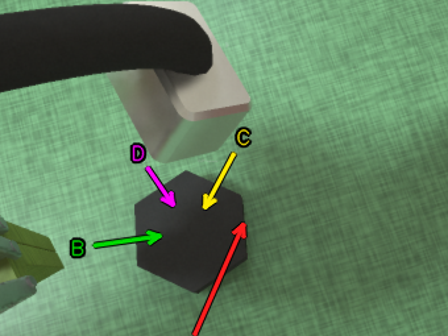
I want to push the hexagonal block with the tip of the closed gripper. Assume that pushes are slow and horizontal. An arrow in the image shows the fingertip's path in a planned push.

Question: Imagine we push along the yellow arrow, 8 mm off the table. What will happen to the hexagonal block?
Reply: It slides along with almost no turn.
